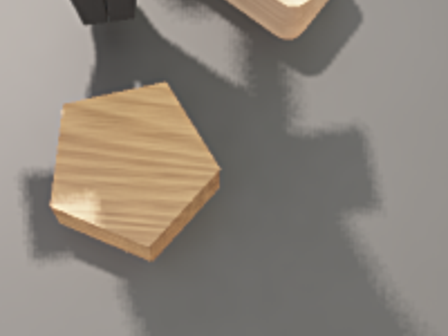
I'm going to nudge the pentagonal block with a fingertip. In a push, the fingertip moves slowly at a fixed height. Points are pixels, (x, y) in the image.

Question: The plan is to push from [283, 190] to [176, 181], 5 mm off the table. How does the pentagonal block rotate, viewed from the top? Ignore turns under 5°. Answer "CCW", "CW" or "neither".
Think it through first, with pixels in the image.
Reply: In the image, it goes mostly left.
The center of mass is at [131, 171]. Projected to the push's height, it's at [133, 175].
The push's line passes through the center of mass.
Pushing left, through the center of mass, slides it with almost no turn.
Answer: neither
